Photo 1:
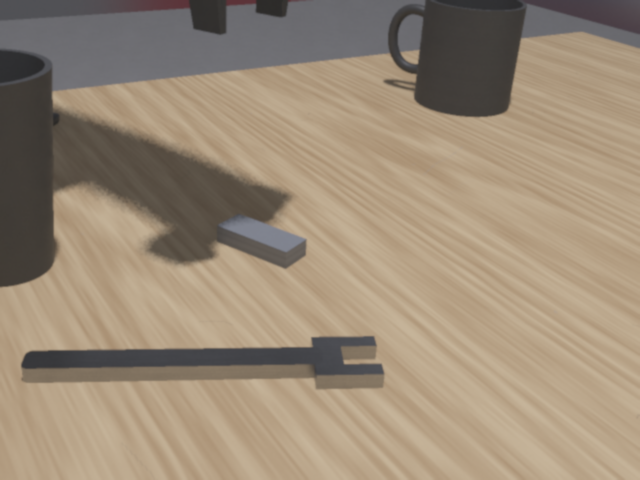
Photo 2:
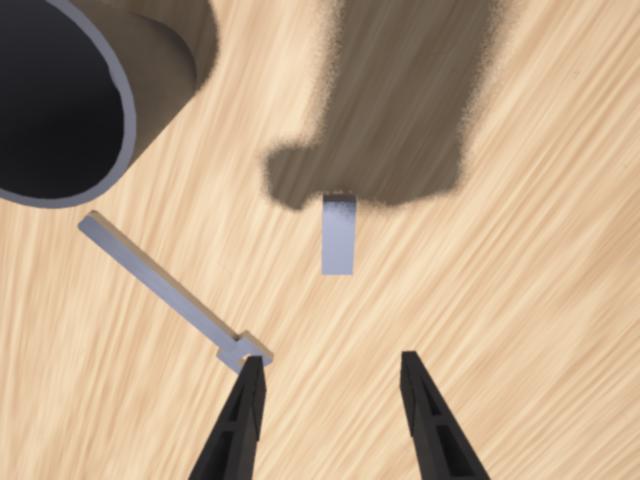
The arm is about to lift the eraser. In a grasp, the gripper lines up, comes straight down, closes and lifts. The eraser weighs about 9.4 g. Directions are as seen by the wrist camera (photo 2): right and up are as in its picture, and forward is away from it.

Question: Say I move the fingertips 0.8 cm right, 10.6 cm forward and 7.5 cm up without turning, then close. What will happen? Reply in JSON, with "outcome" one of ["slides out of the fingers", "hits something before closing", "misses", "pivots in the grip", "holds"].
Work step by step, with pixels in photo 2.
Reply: Open fingertips: (301, 194) and (380, 191)
Their height above the table: 0.4 cm
Way in: clear.
The fingers overlap it by 0.7 cm from their tips.
Width at the pads: 2.0 cm
Once gripped, the pads press on it head-on.
Weight: about 9.4 g
Center of mass: (338, 236), 2.4 cm horizontally from the middle of where it's gripped
The pads can hold that.
Answer: {"outcome": "holds"}
